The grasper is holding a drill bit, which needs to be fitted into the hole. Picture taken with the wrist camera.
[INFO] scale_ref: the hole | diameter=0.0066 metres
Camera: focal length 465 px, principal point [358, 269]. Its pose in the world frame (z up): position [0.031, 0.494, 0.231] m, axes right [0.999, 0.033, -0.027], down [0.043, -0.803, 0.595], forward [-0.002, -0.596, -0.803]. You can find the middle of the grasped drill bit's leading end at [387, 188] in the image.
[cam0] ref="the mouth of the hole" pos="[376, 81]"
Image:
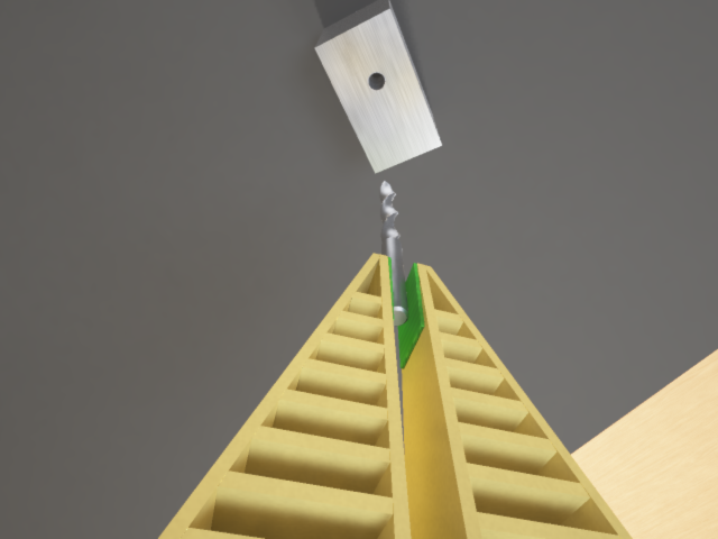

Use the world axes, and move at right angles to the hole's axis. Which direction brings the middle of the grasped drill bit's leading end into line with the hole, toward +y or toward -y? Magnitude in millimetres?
+y, 32.4 mm
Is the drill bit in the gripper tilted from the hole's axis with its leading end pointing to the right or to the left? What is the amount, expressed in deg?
0 deg
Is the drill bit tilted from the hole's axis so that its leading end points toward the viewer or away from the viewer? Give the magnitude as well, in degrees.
Away, 3 deg
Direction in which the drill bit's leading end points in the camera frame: [0.02, -0.56, 0.83]
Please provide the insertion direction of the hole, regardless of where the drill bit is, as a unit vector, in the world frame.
[0.00, 0.00, -1.00]
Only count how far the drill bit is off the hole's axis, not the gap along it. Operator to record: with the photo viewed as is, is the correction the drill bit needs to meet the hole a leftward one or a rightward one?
Leftward
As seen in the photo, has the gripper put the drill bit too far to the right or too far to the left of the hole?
It has put it too far to the right.
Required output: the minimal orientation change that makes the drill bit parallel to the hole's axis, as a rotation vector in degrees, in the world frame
[3, 0, 0]
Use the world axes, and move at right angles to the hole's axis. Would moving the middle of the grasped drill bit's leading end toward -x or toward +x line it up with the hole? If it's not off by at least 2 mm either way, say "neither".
-x
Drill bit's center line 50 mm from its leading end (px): [392, 257]
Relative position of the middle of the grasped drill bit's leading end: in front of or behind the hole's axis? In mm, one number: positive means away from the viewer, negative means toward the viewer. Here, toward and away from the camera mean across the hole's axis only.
32.8
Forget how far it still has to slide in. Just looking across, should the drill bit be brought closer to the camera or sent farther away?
closer
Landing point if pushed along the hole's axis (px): [386, 160]
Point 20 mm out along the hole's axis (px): [376, 96]
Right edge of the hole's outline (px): [385, 81]
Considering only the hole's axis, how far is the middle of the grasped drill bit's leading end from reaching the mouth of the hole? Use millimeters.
Unclear from nearly end-on: probably 11 to 31 mm. A side view would help.
